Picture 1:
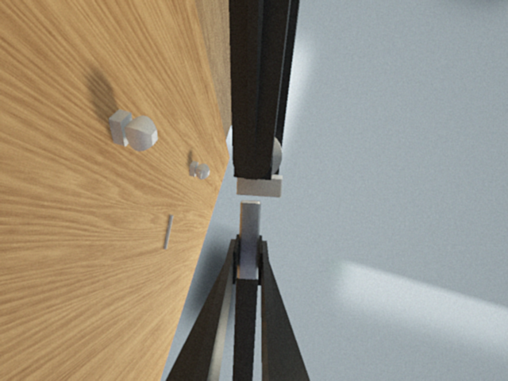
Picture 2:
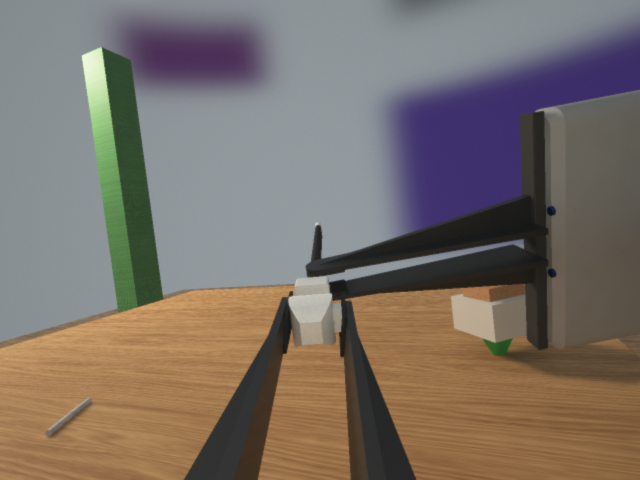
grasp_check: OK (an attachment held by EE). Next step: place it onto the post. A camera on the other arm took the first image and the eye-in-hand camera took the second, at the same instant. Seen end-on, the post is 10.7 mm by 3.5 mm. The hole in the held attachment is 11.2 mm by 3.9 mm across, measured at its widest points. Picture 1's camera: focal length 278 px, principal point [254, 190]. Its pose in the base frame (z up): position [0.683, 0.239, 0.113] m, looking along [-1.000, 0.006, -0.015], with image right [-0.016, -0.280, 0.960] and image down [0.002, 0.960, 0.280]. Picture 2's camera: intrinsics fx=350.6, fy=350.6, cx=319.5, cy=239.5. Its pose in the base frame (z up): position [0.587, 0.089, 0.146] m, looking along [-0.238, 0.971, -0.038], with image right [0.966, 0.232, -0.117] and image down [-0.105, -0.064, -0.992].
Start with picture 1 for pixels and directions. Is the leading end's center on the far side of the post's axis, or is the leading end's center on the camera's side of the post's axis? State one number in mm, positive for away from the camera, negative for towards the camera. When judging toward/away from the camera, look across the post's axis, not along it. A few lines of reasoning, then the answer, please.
Picture 1: leading end at [259, 193], post at [250, 200]
Picture 2: leading end at [314, 299], post at [312, 304]
Let g be the gap along the axis, d the offset away from picture 1's camera, and s the offset to the right in picture 1
s ≈ 4.2 mm
In picture 1 it looks 3.8 mm out along the axis: 0.98 g + 0.22 d = 3.8
In picture 2 it looks 0.8 mm across the axis (right is positive): -0.97 d - 0.26 s = 0.8
Solving: g = 4.3 mm, d = -2.0 mm
So: -2.0

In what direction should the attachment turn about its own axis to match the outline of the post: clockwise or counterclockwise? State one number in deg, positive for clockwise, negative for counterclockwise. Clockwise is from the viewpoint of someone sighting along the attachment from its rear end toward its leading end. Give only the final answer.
-5

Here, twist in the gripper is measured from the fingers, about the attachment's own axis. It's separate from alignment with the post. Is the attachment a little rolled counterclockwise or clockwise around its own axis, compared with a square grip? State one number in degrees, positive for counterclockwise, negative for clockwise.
8

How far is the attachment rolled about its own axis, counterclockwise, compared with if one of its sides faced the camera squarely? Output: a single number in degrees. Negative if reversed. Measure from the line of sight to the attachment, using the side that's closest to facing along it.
-4
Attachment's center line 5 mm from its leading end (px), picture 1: [260, 183]
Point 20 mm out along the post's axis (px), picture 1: [252, 161]
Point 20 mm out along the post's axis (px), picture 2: [310, 325]
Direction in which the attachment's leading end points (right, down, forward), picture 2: [0.03, -0.27, 0.96]
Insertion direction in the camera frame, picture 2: [0.02, -0.27, 0.96]
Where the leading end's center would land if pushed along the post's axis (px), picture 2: [314, 295]
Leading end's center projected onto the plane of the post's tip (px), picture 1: [259, 202]
